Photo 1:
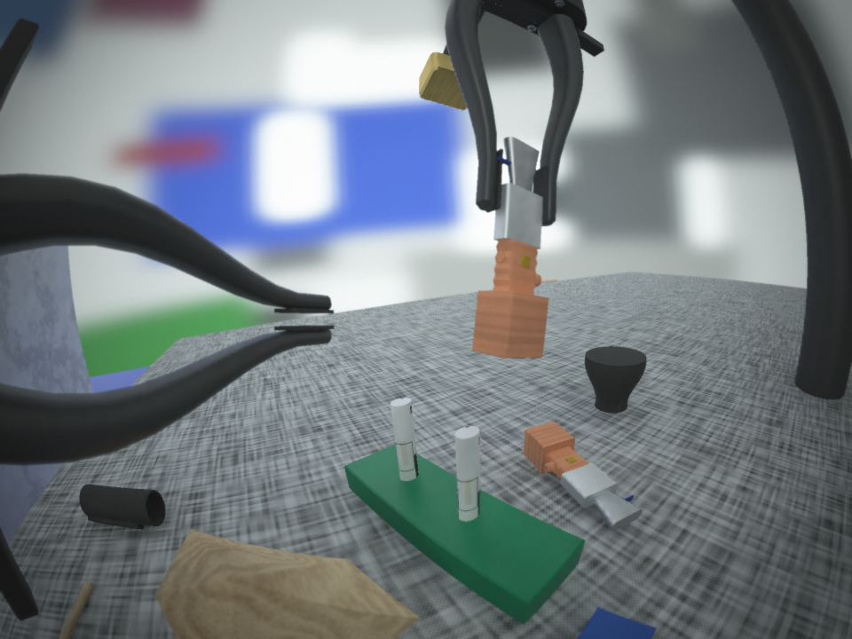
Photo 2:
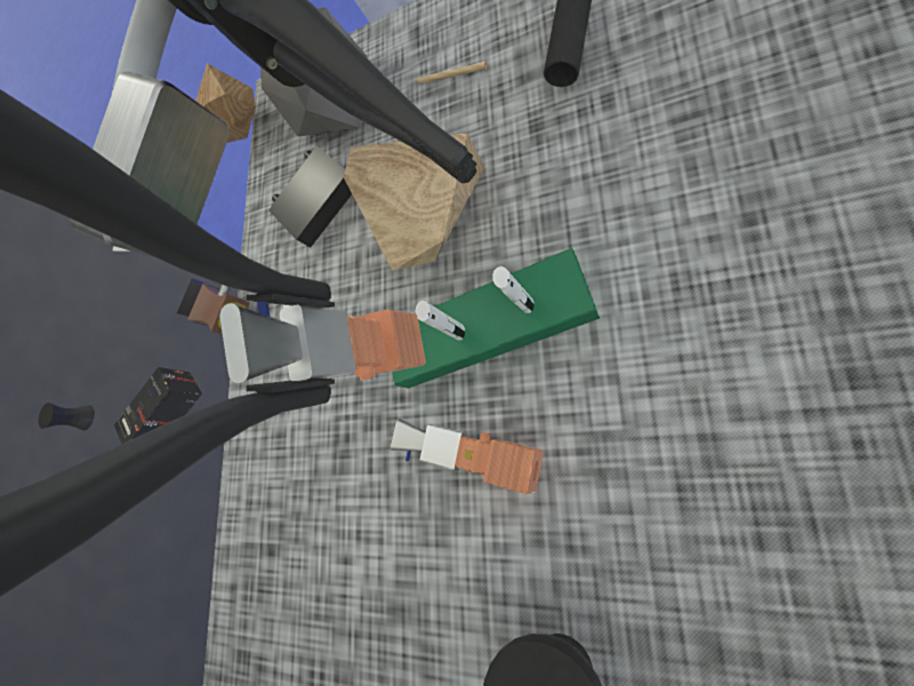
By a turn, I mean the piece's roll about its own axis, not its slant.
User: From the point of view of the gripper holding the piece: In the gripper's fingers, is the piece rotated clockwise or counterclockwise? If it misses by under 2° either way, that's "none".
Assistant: Counterclockwise
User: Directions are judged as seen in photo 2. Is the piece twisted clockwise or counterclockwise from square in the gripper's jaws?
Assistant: Counterclockwise
